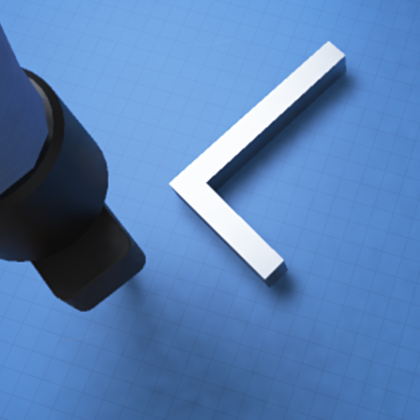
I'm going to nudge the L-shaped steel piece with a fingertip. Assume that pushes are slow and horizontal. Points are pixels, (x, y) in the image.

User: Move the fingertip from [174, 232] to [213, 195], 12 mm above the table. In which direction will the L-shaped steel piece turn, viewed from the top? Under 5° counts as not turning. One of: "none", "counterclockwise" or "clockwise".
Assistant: none
